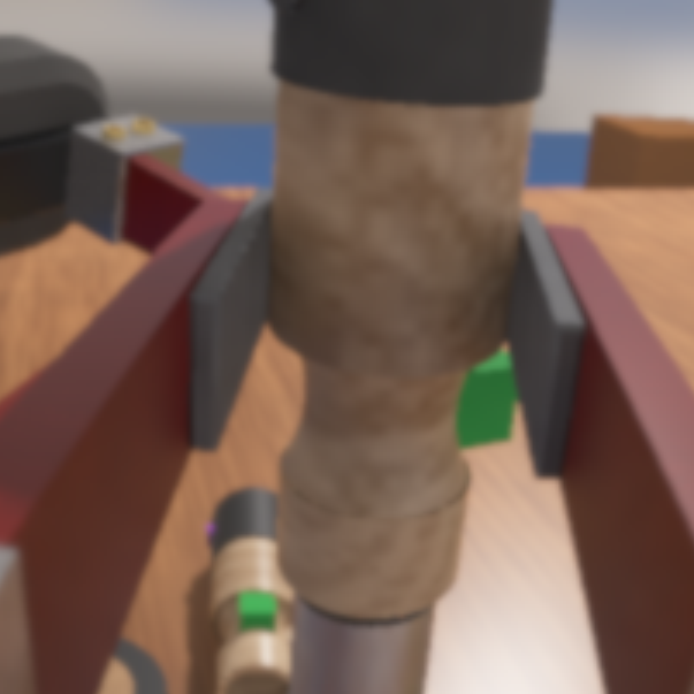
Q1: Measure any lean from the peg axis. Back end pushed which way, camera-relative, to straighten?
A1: Away from the camera.

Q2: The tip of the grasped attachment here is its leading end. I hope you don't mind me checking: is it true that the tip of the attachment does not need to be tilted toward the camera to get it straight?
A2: No

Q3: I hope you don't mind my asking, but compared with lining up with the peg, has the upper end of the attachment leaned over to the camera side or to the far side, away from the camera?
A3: Camera side
